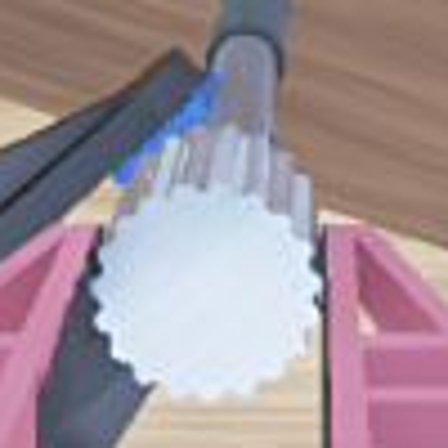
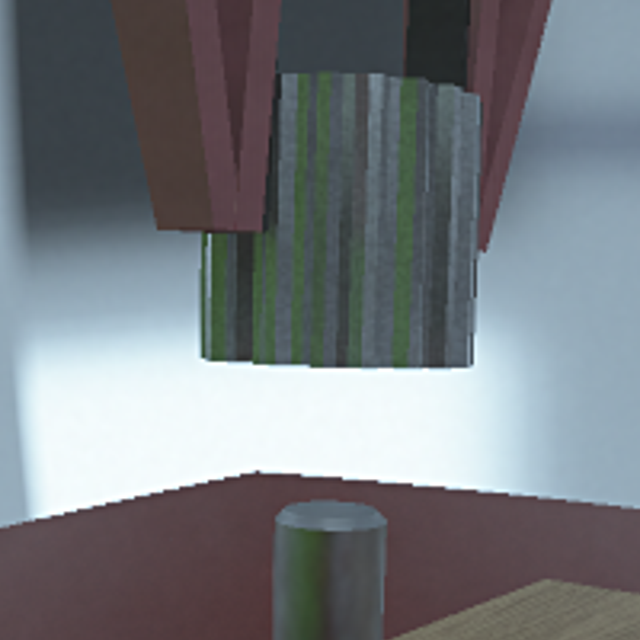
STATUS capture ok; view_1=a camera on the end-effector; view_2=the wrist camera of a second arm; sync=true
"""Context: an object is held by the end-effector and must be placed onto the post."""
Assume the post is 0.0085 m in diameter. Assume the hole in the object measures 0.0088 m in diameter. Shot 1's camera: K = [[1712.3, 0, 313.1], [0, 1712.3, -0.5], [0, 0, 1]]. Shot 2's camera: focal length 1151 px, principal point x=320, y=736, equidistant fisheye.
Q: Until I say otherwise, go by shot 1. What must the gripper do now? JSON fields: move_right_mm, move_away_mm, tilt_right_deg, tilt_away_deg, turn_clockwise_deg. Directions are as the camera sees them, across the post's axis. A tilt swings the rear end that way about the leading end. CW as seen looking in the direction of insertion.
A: {"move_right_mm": 0.0, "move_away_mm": -0.1, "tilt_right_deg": 0, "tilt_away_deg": 0, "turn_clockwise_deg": 0}
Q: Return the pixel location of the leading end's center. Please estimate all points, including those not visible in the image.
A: x=218, y=222
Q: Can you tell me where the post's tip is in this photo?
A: x=224, y=187
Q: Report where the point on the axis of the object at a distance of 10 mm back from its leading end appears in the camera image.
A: x=212, y=256
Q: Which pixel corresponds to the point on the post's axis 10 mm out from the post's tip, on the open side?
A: x=218, y=217
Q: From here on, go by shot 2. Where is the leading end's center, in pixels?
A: x=336, y=360
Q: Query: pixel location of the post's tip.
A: x=331, y=509
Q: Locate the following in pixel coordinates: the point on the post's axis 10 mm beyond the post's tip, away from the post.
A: x=334, y=377
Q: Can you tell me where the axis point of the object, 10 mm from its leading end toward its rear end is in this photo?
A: x=340, y=225
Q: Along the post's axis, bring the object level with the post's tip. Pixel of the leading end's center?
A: x=332, y=509
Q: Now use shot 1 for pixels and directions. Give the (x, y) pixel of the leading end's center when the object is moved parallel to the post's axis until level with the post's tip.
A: x=224, y=188
